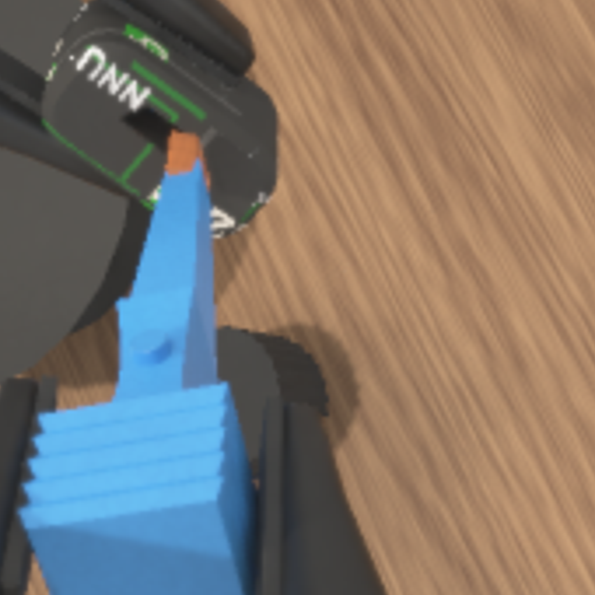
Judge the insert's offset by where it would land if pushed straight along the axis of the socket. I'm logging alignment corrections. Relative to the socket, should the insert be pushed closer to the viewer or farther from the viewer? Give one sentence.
It should be pushed closer to the viewer.
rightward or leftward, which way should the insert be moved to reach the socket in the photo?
leftward
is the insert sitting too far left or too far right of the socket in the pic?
too far right
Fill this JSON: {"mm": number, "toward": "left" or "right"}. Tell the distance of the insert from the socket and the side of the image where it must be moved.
{"mm": 4, "toward": "left"}
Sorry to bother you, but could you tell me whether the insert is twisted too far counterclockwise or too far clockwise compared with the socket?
Clockwise
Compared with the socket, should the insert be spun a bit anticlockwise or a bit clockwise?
anticlockwise
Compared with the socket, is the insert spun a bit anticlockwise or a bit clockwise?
clockwise
